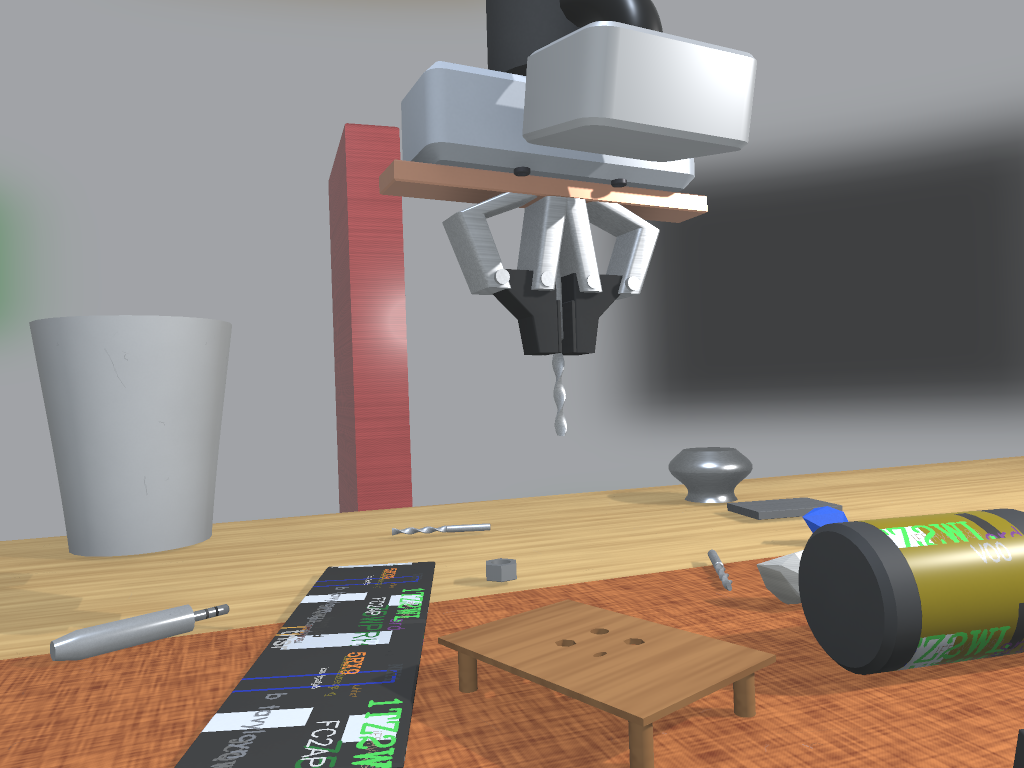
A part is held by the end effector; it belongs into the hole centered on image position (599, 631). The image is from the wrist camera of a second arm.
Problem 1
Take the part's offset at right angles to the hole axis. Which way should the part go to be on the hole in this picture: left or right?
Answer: right
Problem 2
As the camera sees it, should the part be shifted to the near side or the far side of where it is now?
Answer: the near side
